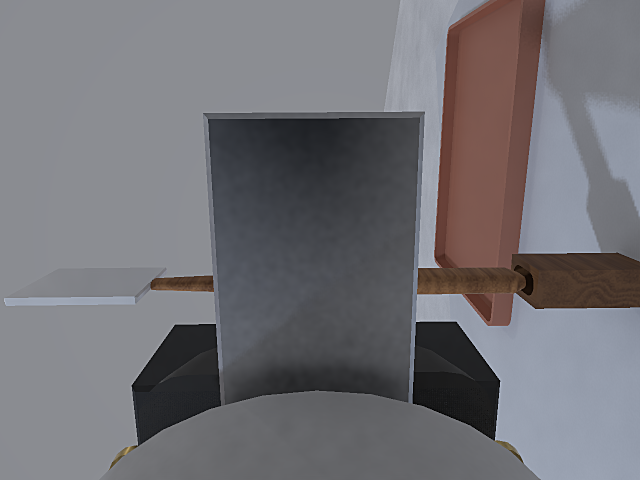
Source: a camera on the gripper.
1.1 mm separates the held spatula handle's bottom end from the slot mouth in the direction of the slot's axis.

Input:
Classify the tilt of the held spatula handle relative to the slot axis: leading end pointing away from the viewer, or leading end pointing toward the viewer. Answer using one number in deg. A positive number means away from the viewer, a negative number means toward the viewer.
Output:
0
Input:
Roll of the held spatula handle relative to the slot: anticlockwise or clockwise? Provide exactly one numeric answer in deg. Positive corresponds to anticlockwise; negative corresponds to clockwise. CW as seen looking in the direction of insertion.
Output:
0
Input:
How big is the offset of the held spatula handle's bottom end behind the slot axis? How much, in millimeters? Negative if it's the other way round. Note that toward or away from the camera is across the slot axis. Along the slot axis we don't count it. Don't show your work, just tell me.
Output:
-1
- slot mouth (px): (523, 279)
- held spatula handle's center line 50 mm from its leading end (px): (372, 281)
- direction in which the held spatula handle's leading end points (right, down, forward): [1.00, -0.01, 0.01]
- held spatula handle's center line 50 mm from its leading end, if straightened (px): (372, 281)
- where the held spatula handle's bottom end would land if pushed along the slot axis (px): (523, 279)
